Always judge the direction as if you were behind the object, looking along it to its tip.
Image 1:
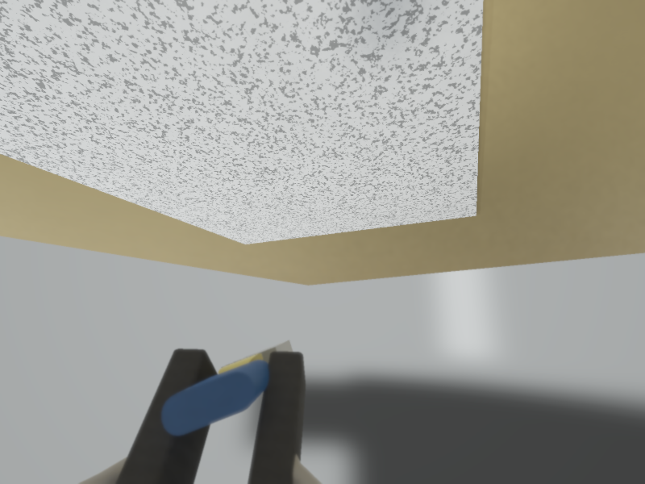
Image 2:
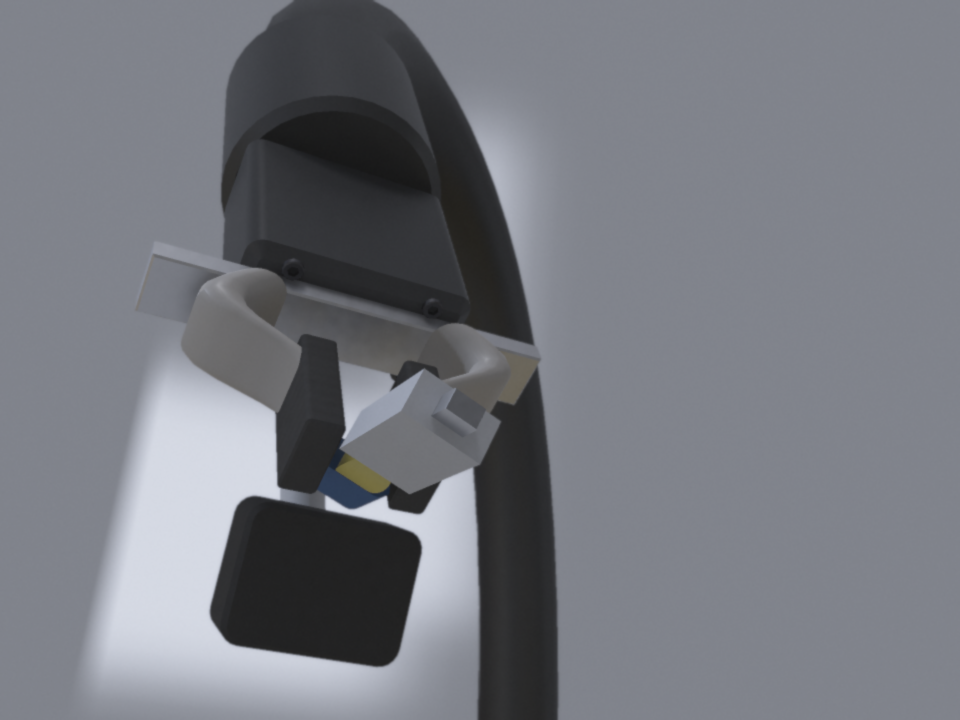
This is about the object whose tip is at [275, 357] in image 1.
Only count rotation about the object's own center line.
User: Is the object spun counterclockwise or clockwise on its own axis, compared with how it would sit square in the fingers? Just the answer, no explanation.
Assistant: counterclockwise
